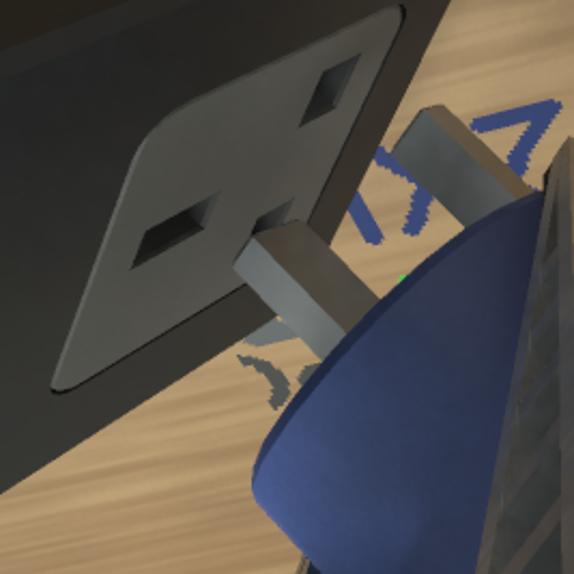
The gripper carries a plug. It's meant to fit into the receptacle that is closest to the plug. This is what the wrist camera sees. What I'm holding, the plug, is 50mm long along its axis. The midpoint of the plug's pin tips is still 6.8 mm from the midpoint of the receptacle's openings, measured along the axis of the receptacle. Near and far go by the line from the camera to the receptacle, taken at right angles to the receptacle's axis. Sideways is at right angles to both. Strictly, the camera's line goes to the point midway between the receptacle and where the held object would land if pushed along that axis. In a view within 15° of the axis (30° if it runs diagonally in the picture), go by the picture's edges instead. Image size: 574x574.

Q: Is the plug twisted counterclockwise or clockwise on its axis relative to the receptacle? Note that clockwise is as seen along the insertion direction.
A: clockwise
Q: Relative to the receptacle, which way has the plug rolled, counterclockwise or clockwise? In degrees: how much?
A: clockwise, 16°
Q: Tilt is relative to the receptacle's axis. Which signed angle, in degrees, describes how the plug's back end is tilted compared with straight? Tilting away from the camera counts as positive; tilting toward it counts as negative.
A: +2°
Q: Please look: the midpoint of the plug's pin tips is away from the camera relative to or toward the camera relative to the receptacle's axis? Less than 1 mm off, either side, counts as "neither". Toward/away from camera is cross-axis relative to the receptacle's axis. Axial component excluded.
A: away
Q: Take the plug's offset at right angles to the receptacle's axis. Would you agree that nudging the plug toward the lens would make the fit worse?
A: No
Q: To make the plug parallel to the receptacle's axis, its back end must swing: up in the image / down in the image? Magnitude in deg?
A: up, 1°
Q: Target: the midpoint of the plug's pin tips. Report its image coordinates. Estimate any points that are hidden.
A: [307, 222]
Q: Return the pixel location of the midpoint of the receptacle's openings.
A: [231, 199]
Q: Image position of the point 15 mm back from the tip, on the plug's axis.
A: [411, 327]
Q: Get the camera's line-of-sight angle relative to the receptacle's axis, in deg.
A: 70°
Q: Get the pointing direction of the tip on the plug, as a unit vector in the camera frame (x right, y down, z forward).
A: [-0.71, -0.66, 0.26]
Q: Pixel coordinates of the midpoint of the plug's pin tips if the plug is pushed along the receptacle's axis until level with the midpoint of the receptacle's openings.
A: [261, 177]
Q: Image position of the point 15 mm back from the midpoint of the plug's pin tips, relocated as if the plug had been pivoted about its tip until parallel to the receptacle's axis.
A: [413, 324]
